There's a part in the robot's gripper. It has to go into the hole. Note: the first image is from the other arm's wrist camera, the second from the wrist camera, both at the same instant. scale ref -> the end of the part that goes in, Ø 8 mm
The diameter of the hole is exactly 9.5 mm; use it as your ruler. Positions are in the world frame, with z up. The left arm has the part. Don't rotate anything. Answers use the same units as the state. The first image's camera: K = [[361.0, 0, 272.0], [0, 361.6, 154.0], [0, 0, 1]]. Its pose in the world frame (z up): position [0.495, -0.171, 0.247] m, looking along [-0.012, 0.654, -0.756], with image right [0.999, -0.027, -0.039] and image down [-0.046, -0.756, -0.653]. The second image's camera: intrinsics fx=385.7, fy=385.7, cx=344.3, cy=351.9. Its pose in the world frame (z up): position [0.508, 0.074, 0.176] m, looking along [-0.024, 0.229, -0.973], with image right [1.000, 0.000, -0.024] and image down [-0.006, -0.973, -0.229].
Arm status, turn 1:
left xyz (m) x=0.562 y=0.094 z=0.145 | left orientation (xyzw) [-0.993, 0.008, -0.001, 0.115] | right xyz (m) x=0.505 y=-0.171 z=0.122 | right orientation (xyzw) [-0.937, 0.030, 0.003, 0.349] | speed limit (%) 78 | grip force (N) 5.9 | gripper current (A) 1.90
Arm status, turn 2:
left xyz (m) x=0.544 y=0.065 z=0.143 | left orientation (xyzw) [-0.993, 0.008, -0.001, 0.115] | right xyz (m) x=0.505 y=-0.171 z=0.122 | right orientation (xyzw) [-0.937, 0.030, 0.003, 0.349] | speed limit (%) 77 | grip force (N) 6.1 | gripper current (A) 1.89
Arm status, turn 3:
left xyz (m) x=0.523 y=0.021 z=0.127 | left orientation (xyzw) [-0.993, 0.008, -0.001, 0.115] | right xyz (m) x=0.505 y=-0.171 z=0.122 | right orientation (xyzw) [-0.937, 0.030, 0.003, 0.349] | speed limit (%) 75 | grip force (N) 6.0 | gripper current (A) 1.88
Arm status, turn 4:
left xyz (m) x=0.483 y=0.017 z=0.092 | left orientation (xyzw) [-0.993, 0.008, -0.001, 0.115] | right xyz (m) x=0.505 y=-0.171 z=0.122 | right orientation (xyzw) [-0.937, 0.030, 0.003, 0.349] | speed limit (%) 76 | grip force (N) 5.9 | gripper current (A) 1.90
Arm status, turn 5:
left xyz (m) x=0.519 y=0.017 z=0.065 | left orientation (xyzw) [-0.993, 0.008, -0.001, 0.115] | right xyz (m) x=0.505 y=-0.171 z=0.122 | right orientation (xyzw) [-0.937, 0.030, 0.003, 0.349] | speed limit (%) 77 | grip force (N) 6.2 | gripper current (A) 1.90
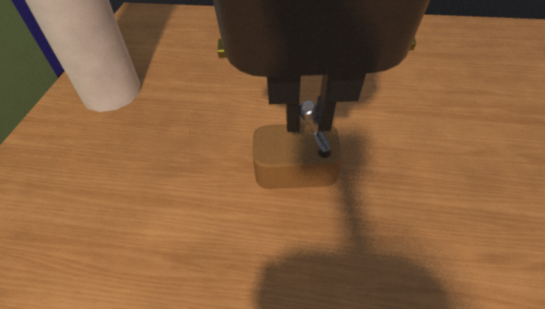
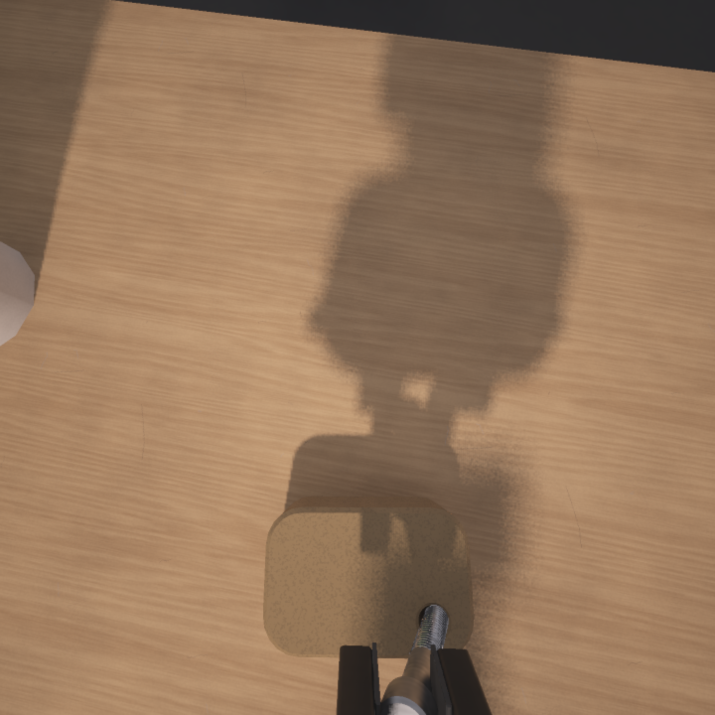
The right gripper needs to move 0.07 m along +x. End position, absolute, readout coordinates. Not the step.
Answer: x=0.575 y=-0.171 z=0.122
